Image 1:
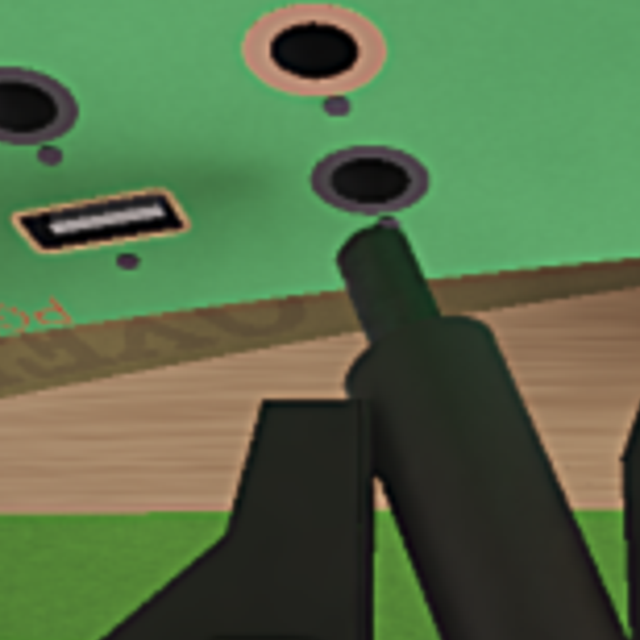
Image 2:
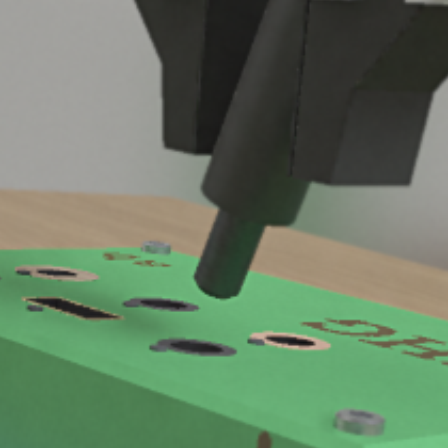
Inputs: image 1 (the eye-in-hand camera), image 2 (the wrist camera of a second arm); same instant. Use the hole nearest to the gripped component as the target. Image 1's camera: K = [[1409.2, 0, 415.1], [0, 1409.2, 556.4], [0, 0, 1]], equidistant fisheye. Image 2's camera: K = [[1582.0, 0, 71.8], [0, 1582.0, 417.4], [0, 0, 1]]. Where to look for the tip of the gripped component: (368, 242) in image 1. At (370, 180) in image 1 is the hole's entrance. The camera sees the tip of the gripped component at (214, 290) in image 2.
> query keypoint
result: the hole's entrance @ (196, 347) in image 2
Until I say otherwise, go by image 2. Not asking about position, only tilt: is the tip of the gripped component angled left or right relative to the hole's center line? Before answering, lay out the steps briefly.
Tip at (214, 290)
20 mm back along its center line: (277, 126)
If it were straight, that would be at (236, 108)
The difference has a component of 42.2 px right
At about 9.42 px/mm, that's 42.2 / 9.42 = 4.5 mm
Its back end leans asin(4.5 / 20) = 13° that way, so its tip points left
So: left
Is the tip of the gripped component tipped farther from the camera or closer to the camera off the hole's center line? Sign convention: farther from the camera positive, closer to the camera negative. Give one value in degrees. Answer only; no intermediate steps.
+15
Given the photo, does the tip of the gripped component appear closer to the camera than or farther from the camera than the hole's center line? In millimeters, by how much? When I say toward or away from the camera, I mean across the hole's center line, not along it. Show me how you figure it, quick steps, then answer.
Image 2: tip at (214, 290), hole at (196, 347)
Image 1: tip at (368, 242), hole at (370, 180)
Let g be the gap along the axis, d the offset away from image 2's camera, and s the offset to the right in image 2
s ≈ 1.1 mm
In image 2 it looks 6.5 mm out along the axis: 0.98 g + 0.19 d = 6.5
In image 1 it looks -0.1 mm across the axis (right is positive): -0.86 d + 0.51 s = -0.1
Solving: g = 6.5 mm, d = 0.8 mm
So: farther, 0.8 mm
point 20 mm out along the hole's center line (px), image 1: (365, 418)
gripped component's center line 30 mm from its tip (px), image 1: (521, 609)
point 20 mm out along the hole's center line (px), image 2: (218, 168)
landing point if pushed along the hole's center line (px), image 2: (207, 347)
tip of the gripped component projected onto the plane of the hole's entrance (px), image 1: (369, 170)
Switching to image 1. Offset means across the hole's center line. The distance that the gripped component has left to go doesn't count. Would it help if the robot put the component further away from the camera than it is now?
Yes
